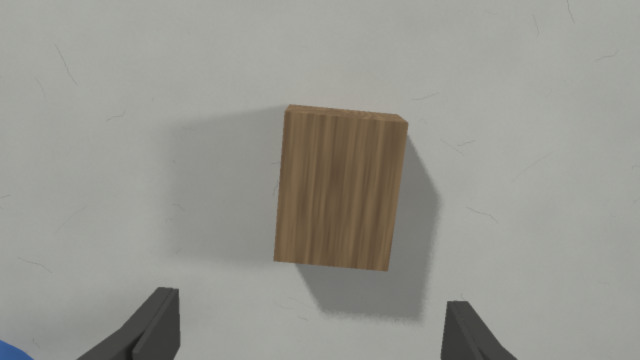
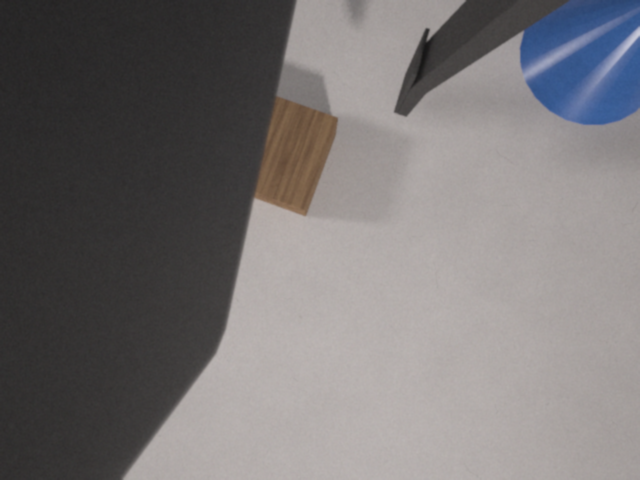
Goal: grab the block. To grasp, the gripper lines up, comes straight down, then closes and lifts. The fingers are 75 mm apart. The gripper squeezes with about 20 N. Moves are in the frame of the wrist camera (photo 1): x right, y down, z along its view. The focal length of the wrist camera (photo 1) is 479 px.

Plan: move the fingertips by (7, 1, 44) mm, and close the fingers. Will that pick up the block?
No
